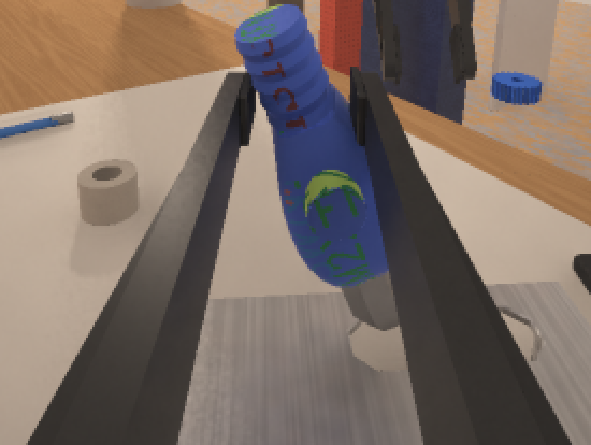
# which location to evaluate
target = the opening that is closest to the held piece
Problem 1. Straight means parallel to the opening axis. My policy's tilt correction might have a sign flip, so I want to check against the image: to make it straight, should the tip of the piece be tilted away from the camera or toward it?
The tip should be tilted toward the camera.

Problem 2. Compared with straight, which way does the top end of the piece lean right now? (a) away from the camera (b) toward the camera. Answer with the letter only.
b

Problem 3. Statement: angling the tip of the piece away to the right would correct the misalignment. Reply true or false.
false

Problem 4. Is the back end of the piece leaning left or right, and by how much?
Left, 20°

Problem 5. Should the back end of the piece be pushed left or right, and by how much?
Right, 20°
